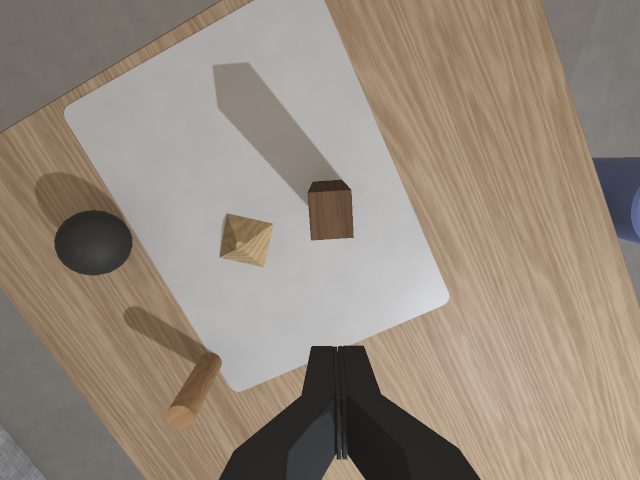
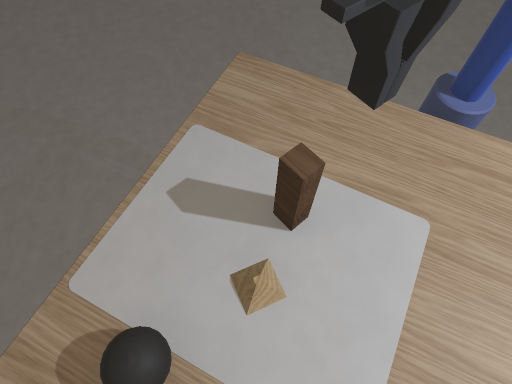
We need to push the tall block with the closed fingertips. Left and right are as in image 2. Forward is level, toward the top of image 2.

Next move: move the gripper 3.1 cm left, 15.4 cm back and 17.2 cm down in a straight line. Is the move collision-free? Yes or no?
Yes
